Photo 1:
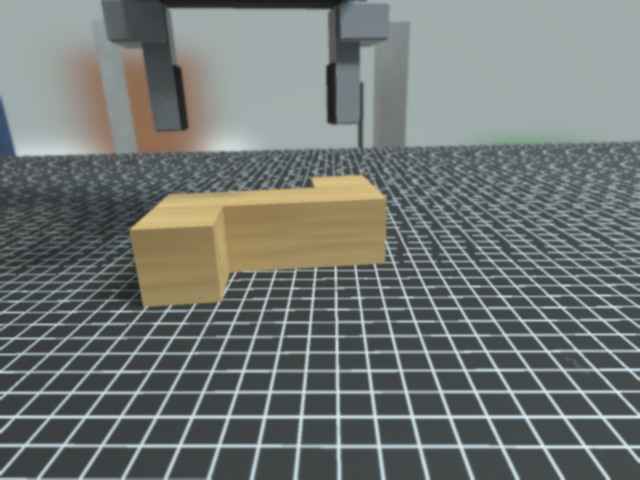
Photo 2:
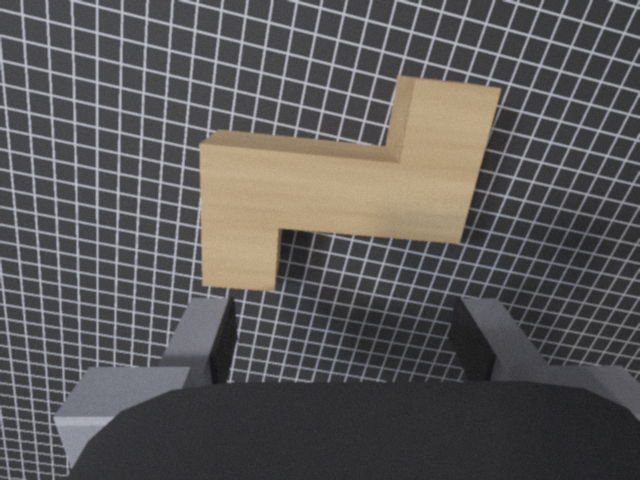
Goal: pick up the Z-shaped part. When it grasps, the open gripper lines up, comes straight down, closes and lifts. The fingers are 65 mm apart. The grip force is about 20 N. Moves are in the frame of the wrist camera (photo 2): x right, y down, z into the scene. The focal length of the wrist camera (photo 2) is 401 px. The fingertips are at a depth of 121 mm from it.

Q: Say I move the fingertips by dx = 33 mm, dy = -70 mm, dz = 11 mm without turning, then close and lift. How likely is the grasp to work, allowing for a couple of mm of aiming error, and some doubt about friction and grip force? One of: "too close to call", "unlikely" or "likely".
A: likely

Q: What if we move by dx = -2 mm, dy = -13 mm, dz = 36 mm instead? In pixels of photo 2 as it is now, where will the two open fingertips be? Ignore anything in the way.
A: (250, 266) and (415, 266)

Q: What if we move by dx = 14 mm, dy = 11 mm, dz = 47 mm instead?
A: (292, 321) and (446, 321)

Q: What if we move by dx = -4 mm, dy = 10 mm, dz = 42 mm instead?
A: (248, 322) and (407, 322)

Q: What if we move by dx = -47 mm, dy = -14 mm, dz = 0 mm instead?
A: (79, 269) and (295, 270)

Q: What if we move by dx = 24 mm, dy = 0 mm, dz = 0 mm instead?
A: (317, 317) and (530, 317)

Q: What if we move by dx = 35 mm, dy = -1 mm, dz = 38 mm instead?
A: (345, 297) and (508, 297)

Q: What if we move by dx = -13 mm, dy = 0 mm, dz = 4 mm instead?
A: (196, 315) and (405, 315)
